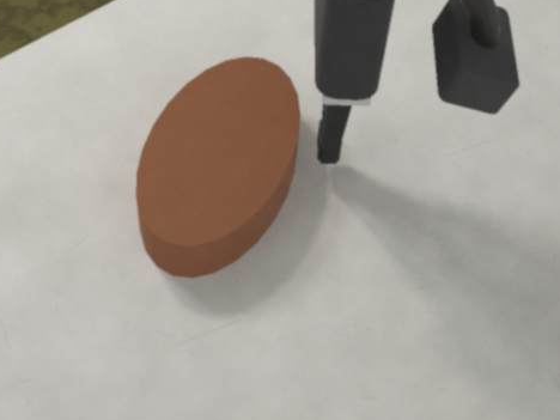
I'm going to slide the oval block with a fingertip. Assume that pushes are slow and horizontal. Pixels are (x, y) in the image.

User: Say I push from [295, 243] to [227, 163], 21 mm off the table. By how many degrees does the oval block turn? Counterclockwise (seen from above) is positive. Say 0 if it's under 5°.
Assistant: 0
